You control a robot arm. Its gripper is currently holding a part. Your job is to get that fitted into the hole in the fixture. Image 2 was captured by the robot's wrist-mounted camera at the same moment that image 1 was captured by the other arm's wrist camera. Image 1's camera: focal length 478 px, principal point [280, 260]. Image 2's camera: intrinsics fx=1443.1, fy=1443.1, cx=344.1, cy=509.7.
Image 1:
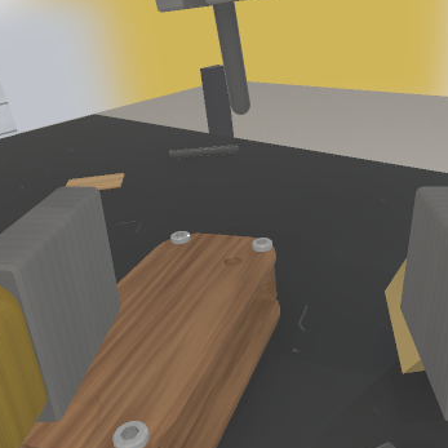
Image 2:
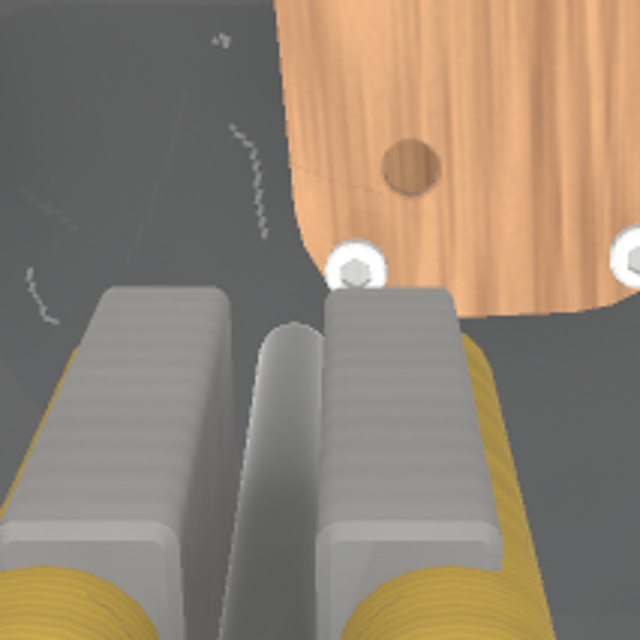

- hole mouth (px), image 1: [232, 260]
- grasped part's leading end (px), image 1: [242, 114]
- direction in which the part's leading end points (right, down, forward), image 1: [0.13, 0.87, 0.47]
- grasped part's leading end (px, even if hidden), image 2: [295, 346]
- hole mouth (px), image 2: [410, 169]
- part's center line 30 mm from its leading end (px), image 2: [277, 558]
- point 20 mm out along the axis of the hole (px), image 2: [402, 231]
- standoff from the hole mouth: 40.6 mm
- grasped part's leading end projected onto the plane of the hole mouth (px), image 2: [340, 191]
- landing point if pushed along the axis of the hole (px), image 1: [257, 259]

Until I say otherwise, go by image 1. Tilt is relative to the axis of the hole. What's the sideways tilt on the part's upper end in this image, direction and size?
Left, 4°

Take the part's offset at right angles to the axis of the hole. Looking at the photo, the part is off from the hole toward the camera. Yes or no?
Yes

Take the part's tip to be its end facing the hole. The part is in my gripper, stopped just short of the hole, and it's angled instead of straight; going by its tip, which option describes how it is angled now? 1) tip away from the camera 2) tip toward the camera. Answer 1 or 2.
2

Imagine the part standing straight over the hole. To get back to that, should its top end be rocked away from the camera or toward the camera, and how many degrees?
Toward the camera, 2 degrees.
